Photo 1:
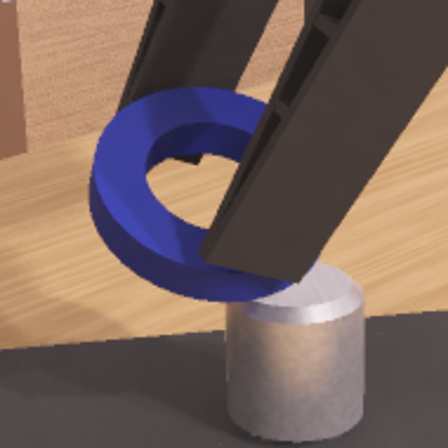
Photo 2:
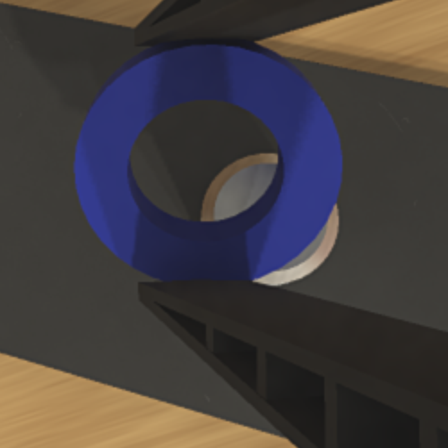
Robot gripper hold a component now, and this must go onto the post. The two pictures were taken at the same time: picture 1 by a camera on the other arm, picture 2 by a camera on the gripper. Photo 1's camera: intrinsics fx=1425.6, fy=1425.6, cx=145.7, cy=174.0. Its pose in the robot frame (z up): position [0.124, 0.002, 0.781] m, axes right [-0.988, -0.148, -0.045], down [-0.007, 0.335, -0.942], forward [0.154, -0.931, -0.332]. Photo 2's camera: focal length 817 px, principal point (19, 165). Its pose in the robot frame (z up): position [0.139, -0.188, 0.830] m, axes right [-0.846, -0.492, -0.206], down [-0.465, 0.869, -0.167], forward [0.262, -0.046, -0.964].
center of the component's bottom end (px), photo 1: (208, 206)
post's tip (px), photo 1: (293, 282)
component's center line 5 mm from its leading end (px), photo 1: (214, 185)
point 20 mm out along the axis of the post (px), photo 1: (292, 164)
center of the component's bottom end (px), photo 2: (202, 155)
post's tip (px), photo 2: (269, 216)
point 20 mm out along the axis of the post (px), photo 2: (282, 201)
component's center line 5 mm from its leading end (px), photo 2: (203, 167)
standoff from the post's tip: 12.2 mm
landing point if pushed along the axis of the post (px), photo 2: (202, 168)
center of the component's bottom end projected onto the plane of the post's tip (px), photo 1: (210, 276)

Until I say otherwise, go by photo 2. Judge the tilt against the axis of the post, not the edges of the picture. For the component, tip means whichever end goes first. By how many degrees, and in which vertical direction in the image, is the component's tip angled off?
30° up

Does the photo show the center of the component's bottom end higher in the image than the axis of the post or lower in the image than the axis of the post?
higher

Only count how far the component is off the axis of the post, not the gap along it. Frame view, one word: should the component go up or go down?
down

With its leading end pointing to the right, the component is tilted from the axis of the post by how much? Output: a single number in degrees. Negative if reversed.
0

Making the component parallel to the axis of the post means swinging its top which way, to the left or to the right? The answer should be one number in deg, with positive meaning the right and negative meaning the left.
0

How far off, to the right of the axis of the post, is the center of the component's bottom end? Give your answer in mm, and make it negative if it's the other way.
-10.7
